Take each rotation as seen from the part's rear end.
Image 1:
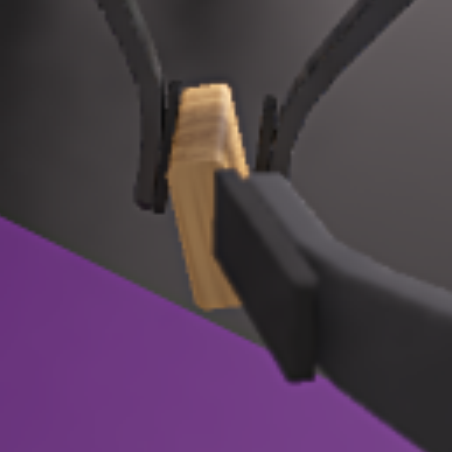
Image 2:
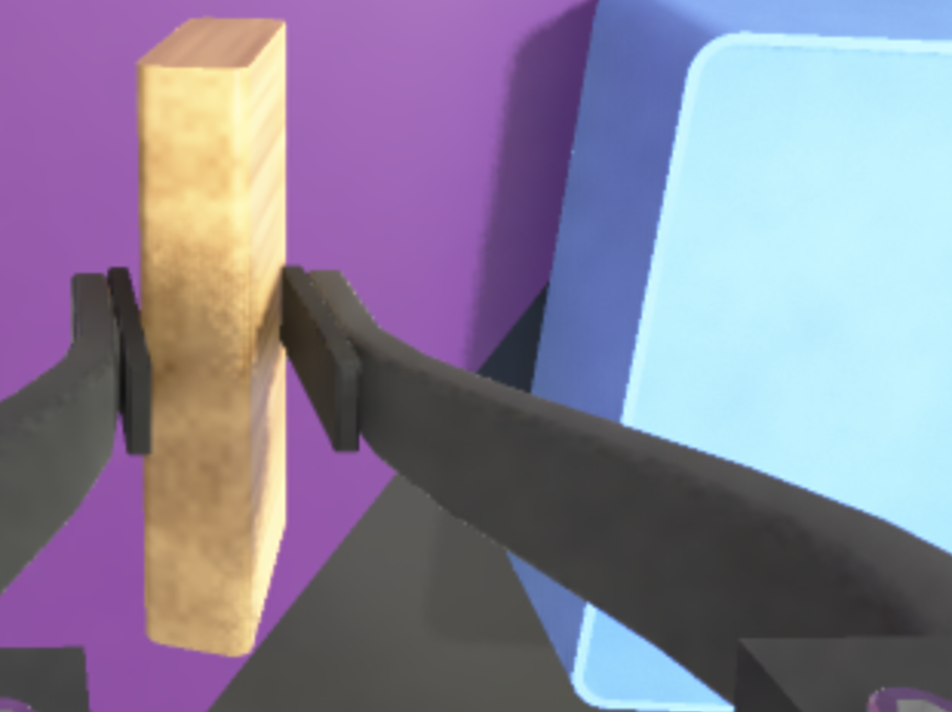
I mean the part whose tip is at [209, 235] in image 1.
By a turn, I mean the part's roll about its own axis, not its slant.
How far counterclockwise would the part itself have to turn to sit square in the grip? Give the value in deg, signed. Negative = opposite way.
+19

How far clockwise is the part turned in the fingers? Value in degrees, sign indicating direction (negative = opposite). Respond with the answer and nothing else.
+19
